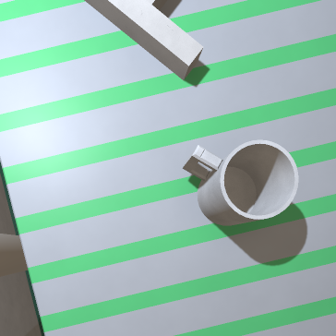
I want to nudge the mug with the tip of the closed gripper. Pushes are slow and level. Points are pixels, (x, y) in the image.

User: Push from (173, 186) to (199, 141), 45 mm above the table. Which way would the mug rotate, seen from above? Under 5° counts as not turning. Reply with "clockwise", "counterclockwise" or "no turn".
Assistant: clockwise
